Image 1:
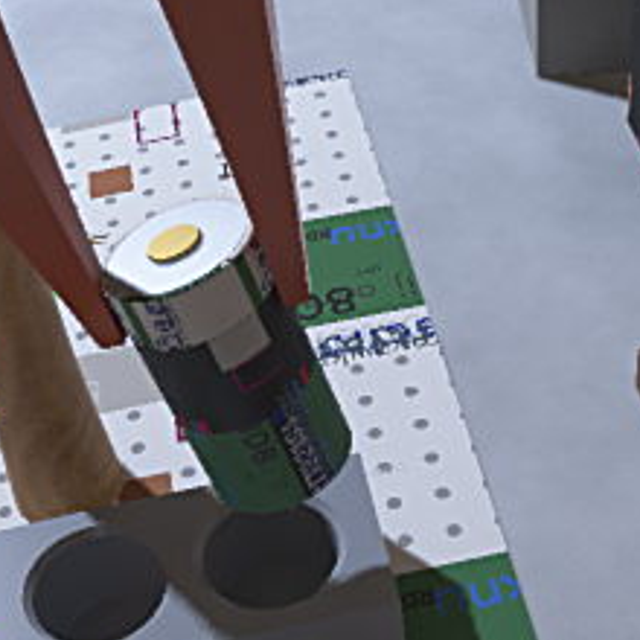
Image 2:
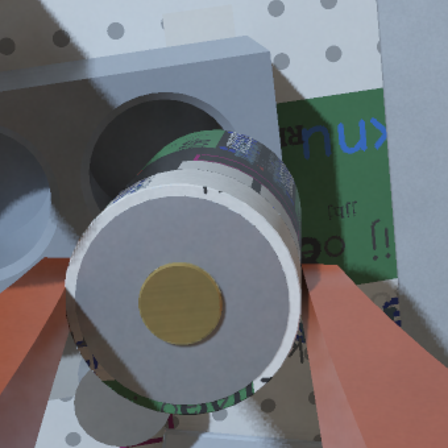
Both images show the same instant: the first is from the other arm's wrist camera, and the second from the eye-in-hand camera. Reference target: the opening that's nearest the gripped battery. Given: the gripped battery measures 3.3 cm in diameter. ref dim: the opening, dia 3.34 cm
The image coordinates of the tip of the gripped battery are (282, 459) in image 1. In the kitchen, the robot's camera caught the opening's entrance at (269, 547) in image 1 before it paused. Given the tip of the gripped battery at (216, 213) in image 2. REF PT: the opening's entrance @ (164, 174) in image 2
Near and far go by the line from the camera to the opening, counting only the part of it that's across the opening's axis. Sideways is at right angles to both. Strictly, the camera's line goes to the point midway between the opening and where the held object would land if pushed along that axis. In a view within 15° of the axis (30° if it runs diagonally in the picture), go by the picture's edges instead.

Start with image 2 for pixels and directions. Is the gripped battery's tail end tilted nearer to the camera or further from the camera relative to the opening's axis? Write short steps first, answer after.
Tip at (216, 213)
50 mm back along its center line: (189, 280)
If it were straight, that would be at (266, 310)
The difference has a component of 54.6 px nearer to the camera
At about 6.24 px/mm, that's 54.6 / 6.24 = 8.8 mm
Its tail end leans asin(8.8 / 50) = 10° that way, so its tip points further from the camera
Answer: Nearer
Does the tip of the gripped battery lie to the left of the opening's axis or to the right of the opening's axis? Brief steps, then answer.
Tip at (216, 213), opening at (164, 174)
Gap along the axis ≈ 30.4 mm
Pushed straight in, it lands at (196, 173)
Its miss has a component of 29.4 px to the right
Scale that way ≈ 4.46 px/mm
Offset = 29.4 / 4.46 = 6.6 mm
Answer: Right
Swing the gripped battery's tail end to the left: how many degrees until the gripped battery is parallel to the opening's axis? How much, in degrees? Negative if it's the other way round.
-10
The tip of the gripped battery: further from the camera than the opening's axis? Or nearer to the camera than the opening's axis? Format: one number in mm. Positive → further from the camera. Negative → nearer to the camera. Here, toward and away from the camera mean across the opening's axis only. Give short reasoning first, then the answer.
Image 2: tip at (216, 213), opening at (164, 174)
Image 1: tip at (282, 459), opening at (269, 547)
Let g be the gap along the axis, d the offset away from image 2's camera, and s the offset to the right in image 2
s ≈ 6.6 mm
In image 2 it looks 10.8 mm out along the axis: 0.27 g + 0.96 d - 0.05 s = 10.8
In image 1 it looks 18.5 mm out along the axis: 0.64 g - 0.74 d + 0.21 s = 18.5
Solving: g = 30.3 mm, d = 3.1 mm
Answer: 3.1
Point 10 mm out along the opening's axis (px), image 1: (263, 520)
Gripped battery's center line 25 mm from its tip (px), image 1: (241, 377)
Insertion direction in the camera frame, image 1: [0.02, 0.60, 0.80]
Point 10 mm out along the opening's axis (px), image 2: (168, 186)
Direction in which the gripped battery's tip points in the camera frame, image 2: [0.12, -0.15, 0.98]
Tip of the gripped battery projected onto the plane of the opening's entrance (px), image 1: (299, 544)
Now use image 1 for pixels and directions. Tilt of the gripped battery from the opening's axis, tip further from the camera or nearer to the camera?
Nearer
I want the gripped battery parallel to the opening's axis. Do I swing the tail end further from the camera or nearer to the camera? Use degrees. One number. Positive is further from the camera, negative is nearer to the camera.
-7
